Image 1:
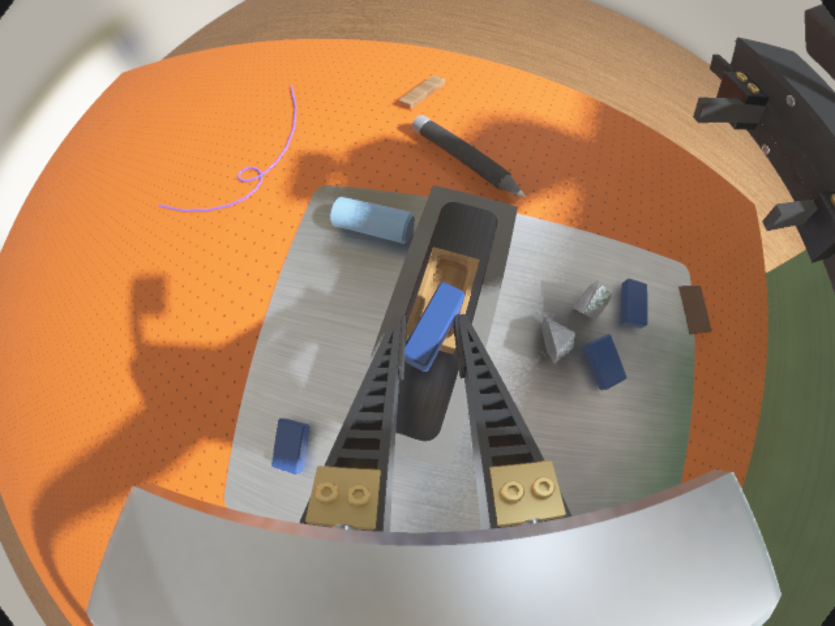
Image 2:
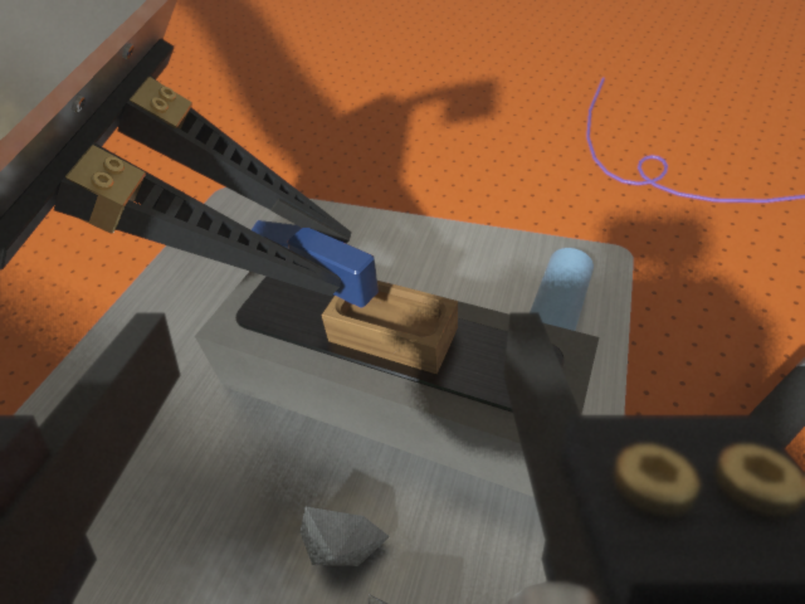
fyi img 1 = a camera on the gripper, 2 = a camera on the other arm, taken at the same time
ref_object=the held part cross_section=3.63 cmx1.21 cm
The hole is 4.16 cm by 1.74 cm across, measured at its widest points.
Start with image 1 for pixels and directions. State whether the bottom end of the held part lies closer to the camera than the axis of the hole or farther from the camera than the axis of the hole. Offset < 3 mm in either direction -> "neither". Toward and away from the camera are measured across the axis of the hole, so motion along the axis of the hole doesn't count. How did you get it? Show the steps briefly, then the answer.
Image 1: lower end at (433, 333), hole at (443, 294)
Image 2: lower end at (336, 284), hole at (389, 307)
Let g be the gap along the axis, d the offset away from image 1's camera, and s the offset to the right in image 1
s ≈ -3.5 mm
In image 1 it looks -18.8 mm out along the axis: 0.34 g + 0.94 d + 0.03 s = -18.8
In image 2 it looks 12.5 mm out along the axis: 0.67 g - 0.22 d - 0.71 s = 12.5
Solving: g = 7.5 mm, d = -22.6 mm
Answer: closer
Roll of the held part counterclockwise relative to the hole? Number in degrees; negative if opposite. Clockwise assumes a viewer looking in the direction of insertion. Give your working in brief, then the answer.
Across its lower end, its midline runs from (424, 328) to (443, 338)
Matched to the hole, that would run from (423, 330) to (444, 336)
So it's rolled about 11° clockwise
Answer: -11
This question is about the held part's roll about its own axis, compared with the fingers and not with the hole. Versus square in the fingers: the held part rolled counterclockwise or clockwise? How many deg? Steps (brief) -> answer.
Across its lower end, its midline runs from (424, 328) to (443, 338)
Square in the fingers, that would run from (422, 334) to (444, 333)
So it's rolled about 29° clockwise
Answer: clockwise, 29°
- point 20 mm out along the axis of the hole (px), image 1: (445, 279)
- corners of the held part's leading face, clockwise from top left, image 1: (440, 298), (459, 307), (425, 370), (406, 360)
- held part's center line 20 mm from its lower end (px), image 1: (433, 322)
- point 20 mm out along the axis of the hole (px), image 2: (385, 273)
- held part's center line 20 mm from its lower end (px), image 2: (329, 248)
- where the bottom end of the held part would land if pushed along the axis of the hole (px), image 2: (339, 296)
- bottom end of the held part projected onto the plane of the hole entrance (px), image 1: (433, 337)
